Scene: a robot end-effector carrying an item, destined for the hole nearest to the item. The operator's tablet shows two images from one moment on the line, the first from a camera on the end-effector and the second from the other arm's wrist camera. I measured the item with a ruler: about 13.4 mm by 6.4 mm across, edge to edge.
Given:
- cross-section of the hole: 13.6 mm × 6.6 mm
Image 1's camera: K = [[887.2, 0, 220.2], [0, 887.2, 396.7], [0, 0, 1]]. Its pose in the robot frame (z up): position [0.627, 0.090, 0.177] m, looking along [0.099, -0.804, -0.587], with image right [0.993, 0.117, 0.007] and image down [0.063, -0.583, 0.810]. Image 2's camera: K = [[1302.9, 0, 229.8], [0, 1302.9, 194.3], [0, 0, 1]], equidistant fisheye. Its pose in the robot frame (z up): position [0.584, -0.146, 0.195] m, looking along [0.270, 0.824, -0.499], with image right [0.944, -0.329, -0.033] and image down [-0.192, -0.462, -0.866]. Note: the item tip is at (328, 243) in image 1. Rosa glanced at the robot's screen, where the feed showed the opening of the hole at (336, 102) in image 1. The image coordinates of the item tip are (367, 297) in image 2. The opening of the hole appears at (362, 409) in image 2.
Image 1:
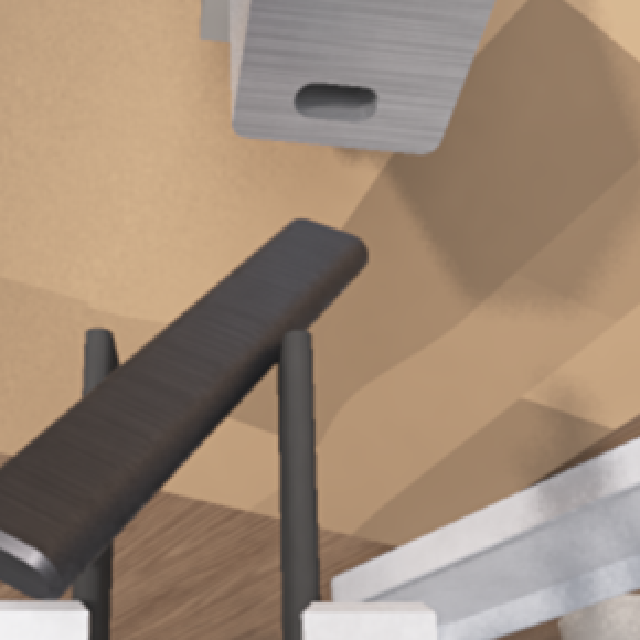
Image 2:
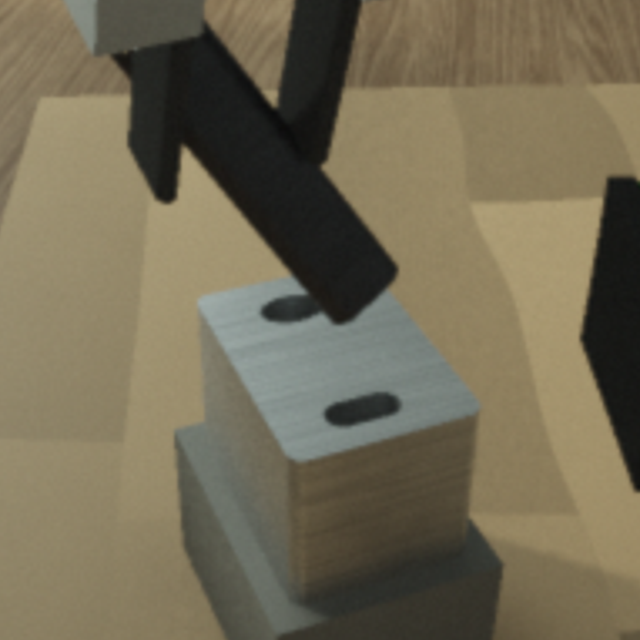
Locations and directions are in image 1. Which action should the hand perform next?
Tilt the item's rear end 25 deg to the right and 24 deg further from the camera, pivoting on its tip. Roll it 5 deg clockwise, as seen from its rear end. Move the item 3.8 mm to the right and 4.2 mm nearer to the camera. Then slide it straight in.
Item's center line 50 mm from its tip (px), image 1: (138, 425)
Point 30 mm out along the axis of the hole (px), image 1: (354, 235)
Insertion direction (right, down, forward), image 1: [-0.01, -0.81, 0.59]
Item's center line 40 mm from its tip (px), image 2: (208, 100)
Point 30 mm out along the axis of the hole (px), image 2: (367, 257)
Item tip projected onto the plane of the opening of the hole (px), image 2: (362, 431)
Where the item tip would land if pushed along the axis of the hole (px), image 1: (315, 128)

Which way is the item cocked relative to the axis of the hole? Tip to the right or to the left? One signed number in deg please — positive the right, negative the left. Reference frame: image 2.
35

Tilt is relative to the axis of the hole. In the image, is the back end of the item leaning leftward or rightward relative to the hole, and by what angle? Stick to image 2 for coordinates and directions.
Leftward, 35°
